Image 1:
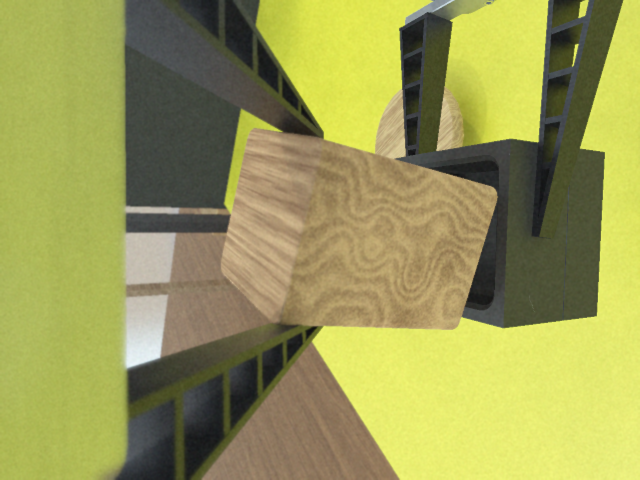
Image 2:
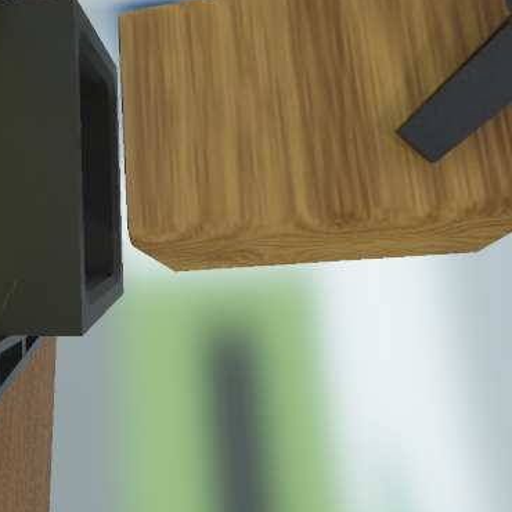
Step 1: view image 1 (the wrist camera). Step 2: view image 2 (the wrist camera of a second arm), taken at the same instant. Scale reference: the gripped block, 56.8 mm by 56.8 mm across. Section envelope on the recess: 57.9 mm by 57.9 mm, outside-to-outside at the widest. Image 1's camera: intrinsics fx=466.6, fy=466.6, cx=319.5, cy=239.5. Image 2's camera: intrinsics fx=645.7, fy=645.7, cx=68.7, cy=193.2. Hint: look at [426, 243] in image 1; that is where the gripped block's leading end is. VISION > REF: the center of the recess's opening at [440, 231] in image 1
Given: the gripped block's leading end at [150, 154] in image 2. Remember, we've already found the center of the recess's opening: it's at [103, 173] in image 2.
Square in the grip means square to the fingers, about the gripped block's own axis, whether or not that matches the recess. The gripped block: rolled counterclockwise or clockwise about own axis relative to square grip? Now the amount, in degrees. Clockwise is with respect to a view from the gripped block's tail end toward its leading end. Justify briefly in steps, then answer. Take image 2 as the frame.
Across its leading end, its midline runs from [144, 56] to [155, 261]
Square in the fingers, that would run from [137, 47] to [162, 260]
So it's rolled about 17° clockwise
Answer: 17° clockwise

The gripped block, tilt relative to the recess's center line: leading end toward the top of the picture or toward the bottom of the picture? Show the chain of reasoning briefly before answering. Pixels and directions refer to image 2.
Leading end at [150, 154]
50 mm back along its center line: [354, 129]
If it were straight, that would be at [351, 145]
The difference has a component of 15.7 px toward the top of the picture
At about 4.09 px/mm, that's 15.7 / 4.09 = 3.8 mm
Its tail end leans asin(3.8 / 50) = 4° that way, so its leading end points toward the bottom of the picture
Answer: Down

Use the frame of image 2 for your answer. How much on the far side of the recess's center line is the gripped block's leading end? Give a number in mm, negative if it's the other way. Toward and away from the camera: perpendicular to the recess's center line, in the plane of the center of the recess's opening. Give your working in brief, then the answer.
Image 2: leading end at [150, 154], recess at [103, 173]
Image 1: leading end at [426, 243], recess at [440, 231]
Let g be the gap along the axis, d the offset away from image 2's camera, and s the offset downward in image 2
s ≈ -4.3 mm
In image 2 it looks 12.5 mm out along the axis: 0.99 g + 0.15 d = 12.5
In image 1 it looks 5.1 mm across the axis (down is positive): 1.0 d + 0.05 s = 5.1
Solving: g = 11.8 mm, d = 5.3 mm
Answer: 5.3

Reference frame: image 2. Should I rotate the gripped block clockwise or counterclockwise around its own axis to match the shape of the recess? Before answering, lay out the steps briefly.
Across its leading end, its midline runs from [144, 56] to [155, 261]
Matched to the recess, that would run from [139, 49] to [160, 262]
So it's rolled about 12° clockwise
Answer: Counterclockwise

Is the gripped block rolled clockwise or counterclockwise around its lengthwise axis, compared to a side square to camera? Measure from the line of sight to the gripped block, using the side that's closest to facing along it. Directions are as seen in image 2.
Clockwise

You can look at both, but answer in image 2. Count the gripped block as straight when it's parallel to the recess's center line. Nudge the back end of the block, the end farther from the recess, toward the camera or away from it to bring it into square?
Away from it

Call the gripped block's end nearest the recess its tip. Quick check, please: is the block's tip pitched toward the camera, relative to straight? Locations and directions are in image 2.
No
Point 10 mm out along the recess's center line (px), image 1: [423, 231]
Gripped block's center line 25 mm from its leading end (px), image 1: [381, 235]
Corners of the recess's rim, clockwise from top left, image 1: [402, 170], [495, 158], [489, 307], [398, 287]
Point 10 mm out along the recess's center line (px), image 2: [141, 171]
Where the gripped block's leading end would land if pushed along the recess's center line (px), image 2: [105, 156]
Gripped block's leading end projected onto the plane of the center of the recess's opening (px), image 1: [447, 243]

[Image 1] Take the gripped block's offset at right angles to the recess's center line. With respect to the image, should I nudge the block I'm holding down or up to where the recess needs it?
up

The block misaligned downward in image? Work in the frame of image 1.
Yes

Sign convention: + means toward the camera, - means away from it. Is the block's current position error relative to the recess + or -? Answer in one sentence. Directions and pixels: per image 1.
The error is +.

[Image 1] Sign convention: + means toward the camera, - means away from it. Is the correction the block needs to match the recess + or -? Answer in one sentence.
The correction is -.
